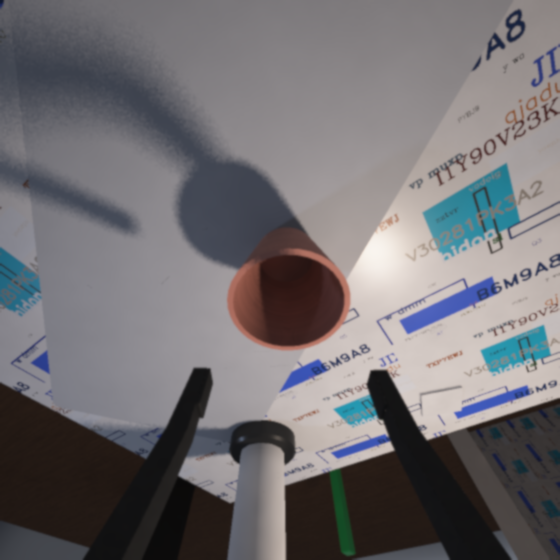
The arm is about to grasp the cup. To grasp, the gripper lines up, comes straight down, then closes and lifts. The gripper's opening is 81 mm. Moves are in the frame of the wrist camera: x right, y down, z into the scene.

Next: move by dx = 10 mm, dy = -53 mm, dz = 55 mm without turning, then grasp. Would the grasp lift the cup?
No

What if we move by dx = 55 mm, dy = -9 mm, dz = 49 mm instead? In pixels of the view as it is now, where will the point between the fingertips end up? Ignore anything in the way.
(364, 337)

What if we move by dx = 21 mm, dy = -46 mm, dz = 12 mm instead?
(326, 286)
